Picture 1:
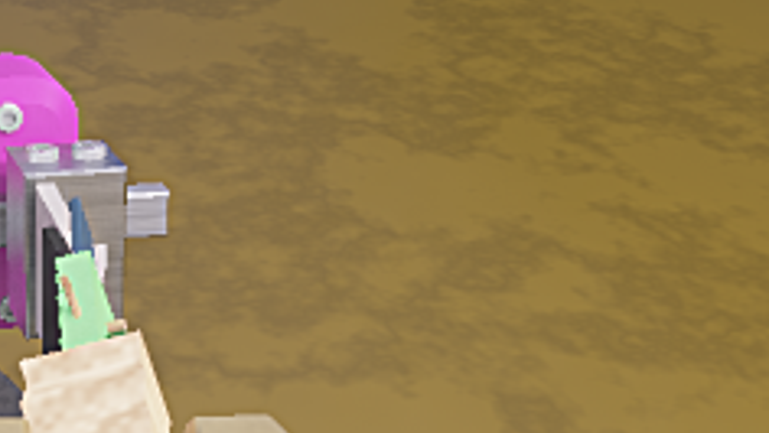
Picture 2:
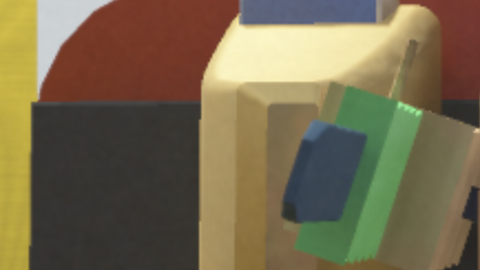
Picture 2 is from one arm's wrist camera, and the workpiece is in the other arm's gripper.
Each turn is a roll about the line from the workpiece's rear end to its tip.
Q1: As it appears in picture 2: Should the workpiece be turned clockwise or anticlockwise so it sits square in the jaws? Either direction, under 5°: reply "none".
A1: Anticlockwise
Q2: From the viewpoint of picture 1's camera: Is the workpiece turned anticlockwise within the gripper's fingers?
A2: Yes
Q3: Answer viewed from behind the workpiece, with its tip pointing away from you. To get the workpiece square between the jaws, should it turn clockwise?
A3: Yes
